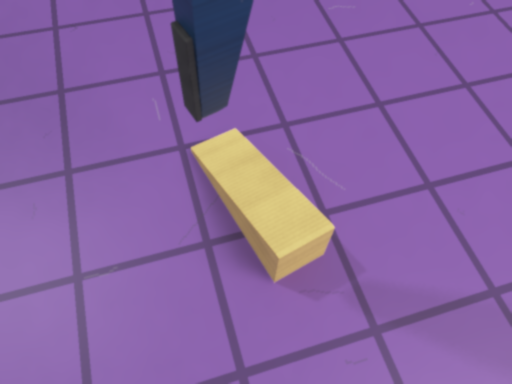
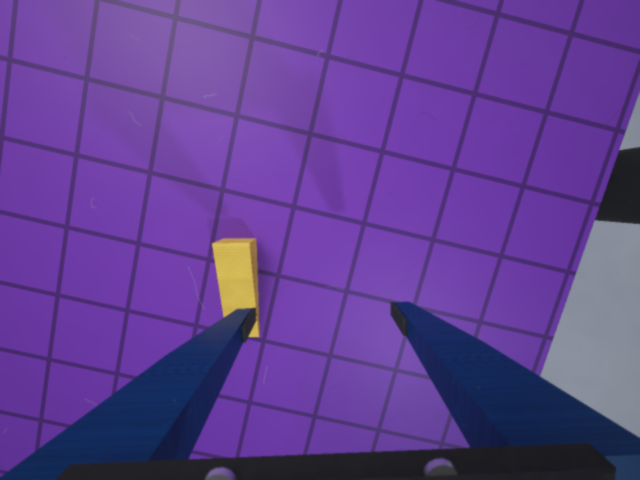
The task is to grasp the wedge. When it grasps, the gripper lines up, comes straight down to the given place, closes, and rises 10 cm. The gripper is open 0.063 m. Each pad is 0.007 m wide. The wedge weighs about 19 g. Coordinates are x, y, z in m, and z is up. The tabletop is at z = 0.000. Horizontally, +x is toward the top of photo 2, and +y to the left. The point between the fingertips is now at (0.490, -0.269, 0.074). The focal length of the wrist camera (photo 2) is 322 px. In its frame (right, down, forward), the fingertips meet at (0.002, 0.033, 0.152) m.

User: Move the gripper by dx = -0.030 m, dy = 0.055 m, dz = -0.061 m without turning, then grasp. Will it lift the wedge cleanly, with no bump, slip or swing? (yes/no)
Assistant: no

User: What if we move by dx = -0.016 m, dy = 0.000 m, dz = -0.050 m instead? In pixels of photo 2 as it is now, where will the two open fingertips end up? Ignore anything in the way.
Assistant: (272, 309) and (372, 305)

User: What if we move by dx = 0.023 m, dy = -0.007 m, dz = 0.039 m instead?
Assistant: (253, 290) and (437, 283)
